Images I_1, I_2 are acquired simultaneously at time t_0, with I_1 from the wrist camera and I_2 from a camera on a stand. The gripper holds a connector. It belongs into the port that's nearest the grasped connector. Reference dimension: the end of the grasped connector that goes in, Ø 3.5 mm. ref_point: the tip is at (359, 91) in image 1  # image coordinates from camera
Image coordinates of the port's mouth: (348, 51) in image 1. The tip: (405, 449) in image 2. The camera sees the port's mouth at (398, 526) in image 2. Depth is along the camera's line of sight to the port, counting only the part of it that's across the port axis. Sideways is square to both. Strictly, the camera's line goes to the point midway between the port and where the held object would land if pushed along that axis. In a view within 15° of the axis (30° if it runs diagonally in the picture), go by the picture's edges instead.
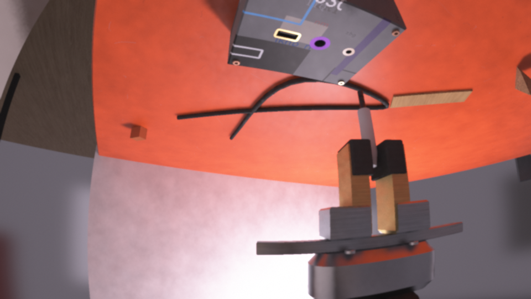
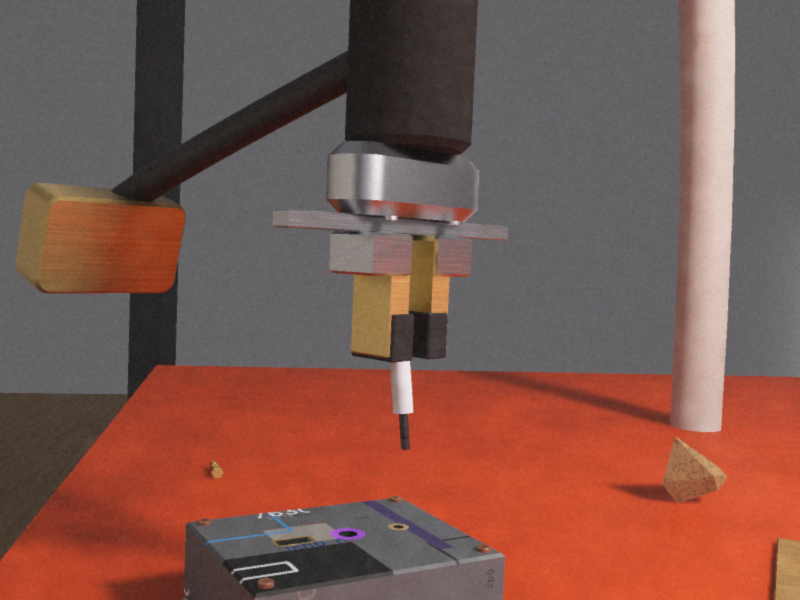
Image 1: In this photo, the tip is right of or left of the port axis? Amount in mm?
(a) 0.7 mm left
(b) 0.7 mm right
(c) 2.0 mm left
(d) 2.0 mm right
d
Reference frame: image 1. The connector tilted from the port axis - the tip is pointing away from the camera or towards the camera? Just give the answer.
Away
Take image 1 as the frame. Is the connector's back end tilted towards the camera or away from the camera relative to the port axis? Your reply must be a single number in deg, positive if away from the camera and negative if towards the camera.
-7
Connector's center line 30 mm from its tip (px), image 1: (367, 137)
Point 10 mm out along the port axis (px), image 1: (351, 64)
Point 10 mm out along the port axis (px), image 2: (399, 500)
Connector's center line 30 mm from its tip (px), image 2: (400, 370)
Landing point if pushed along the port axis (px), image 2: (402, 525)
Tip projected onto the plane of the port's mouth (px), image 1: (351, 52)
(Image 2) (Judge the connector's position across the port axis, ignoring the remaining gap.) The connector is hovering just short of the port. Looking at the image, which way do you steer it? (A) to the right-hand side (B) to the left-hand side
B
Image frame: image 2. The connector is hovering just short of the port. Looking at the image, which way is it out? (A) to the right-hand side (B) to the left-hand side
A
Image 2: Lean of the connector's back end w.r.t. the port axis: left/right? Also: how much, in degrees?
Left, 6 degrees
